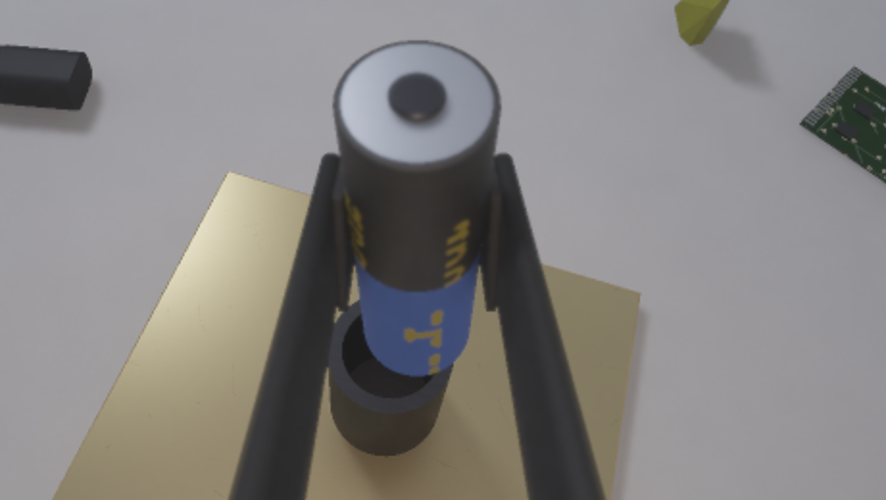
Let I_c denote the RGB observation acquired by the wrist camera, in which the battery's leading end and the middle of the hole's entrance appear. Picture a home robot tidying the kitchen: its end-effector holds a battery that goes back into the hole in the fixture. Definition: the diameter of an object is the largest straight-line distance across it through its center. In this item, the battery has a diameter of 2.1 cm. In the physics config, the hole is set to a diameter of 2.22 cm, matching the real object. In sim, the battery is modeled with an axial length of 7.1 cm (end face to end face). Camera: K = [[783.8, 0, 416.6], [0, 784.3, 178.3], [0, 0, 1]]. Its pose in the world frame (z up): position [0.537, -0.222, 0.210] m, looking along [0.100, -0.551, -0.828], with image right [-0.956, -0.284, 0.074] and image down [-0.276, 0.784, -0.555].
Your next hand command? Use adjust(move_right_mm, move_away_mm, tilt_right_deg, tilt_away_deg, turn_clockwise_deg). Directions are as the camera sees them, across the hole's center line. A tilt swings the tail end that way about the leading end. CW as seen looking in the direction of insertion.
adjust(-4.6, 3.2, 4, 1, 0)
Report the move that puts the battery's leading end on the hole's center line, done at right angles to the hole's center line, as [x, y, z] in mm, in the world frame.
[5.0, -2.5, 0.0]
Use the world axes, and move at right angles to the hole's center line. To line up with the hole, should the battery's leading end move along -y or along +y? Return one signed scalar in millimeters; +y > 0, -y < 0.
-2
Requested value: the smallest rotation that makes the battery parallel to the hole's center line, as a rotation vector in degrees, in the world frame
[1, -4, 0]
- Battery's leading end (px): (417, 325)
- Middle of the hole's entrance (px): (391, 349)
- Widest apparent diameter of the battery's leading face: 105 px
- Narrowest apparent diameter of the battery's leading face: 98 px
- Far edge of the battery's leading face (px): (423, 278)
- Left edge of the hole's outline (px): (342, 342)
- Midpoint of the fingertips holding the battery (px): (417, 204)
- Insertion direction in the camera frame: [-0.07, 0.56, 0.83]
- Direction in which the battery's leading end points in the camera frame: [0.00, 0.56, 0.83]
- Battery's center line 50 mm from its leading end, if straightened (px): (442, 187)
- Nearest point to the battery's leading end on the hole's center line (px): (396, 307)
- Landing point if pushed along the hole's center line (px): (409, 366)
